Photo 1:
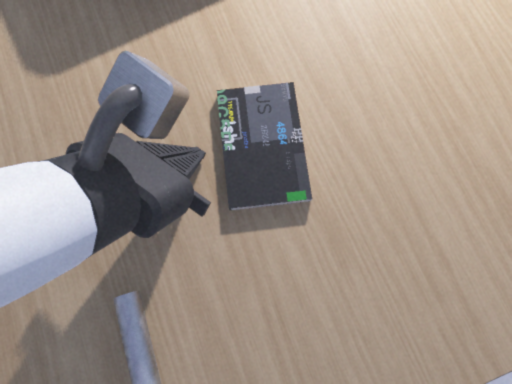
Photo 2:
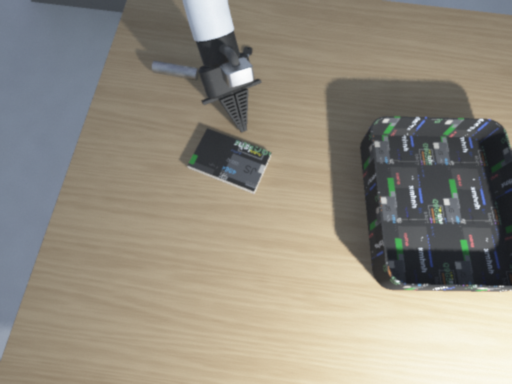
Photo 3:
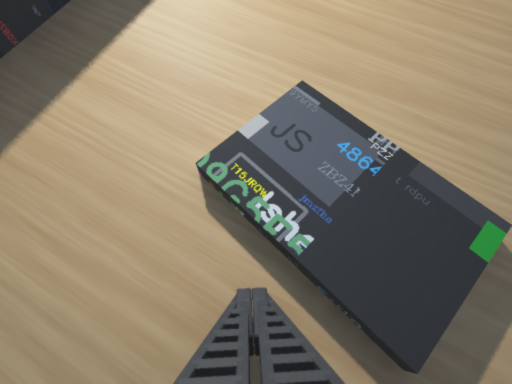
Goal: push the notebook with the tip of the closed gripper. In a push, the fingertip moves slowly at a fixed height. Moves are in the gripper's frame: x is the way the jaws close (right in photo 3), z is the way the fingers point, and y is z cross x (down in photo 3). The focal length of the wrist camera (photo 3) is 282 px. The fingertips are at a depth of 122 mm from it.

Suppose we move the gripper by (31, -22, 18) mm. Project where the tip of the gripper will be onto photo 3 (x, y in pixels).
(313, 229)

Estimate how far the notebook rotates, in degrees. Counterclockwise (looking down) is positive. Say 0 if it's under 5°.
0

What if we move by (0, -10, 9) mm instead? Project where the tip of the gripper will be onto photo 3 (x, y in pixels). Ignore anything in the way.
(250, 265)

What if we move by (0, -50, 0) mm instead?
(247, 183)

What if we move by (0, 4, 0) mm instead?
(252, 303)
